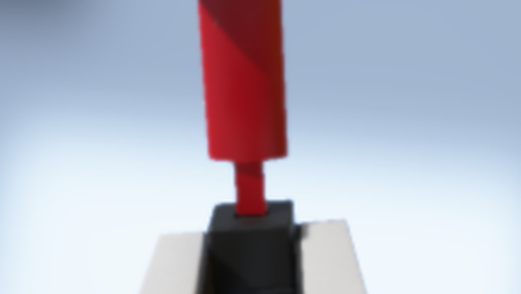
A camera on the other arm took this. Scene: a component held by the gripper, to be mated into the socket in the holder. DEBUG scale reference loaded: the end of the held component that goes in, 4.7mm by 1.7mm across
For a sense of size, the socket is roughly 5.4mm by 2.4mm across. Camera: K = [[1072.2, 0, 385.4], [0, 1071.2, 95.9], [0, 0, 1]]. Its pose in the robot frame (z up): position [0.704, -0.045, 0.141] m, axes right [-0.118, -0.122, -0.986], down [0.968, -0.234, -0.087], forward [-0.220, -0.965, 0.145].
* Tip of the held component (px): (251, 212)
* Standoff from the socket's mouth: 0.2 mm
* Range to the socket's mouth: 17.4 cm
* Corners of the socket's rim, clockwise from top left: (235, 211), (268, 209), (267, 215), (233, 217)
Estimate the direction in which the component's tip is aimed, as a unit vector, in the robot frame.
[0.85, -0.53, -0.05]
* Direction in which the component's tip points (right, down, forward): [0.01, 0.95, 0.31]
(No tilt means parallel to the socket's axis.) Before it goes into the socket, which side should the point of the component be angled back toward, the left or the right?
It should be angled back toward the right.
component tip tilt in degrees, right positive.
-2.0
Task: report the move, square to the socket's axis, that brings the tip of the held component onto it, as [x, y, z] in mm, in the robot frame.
[0.0, 0.0, 0.1]
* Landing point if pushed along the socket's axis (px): (251, 213)
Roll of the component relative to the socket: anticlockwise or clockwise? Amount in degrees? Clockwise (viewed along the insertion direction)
Hard to tell from this view: somewhere between 14.0° clockwise and 25.0° anticlockwise. I'd look again from closer, or from another side.
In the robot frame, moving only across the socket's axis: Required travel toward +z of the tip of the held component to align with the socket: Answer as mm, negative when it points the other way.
0.1
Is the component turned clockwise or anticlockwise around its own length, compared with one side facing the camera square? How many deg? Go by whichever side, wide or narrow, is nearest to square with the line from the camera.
Unclear from this view: somewhere between 23.0° clockwise and 16.0° anticlockwise. I'd look again from closer, or from another side.
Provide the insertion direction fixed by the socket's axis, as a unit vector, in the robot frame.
[0.84, -0.54, -0.08]
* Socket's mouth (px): (251, 213)
